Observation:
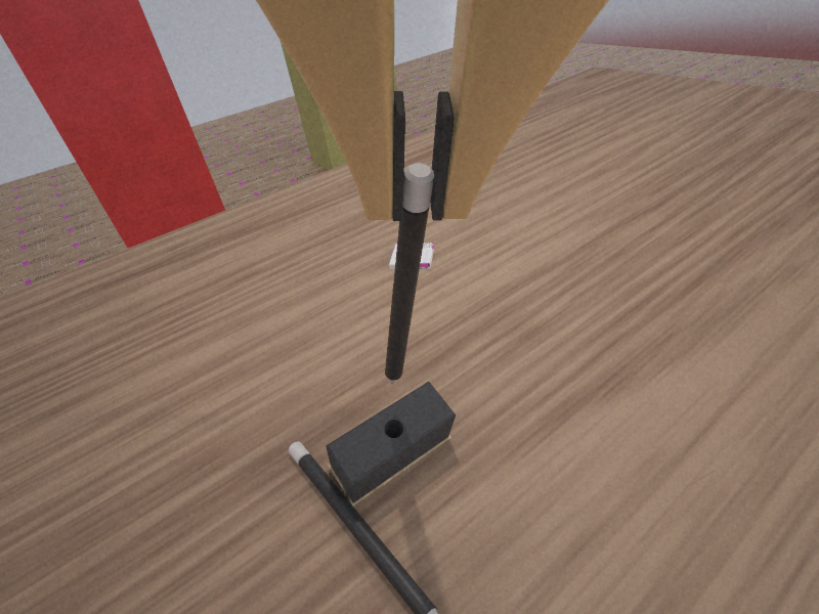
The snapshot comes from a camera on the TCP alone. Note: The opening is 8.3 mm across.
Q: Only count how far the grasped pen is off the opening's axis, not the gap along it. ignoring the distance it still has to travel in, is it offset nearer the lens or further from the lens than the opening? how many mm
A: further from the lens, 14.5 mm
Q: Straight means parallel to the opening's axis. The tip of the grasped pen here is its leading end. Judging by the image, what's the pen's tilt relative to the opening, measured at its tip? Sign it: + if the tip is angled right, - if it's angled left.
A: -2.0°
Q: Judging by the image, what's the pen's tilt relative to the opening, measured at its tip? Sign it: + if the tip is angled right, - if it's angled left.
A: -2.0°
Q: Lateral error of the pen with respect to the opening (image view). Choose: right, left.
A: Left
